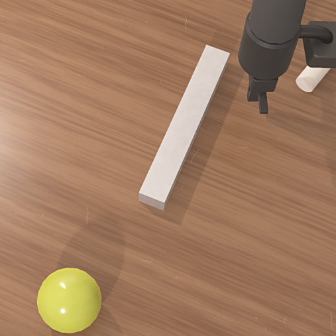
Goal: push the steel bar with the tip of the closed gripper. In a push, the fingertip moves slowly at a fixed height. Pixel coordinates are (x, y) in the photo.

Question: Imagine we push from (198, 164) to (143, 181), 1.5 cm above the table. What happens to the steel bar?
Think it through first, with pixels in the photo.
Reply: In the photo, it goes mostly left.
The center of mass is at (185, 124).
The push's line passes below the center of mass.
Pushing left, below the center of mass, turns it clockwise.
Answer: It slides, and turns clockwise by about 15° (seen from above).
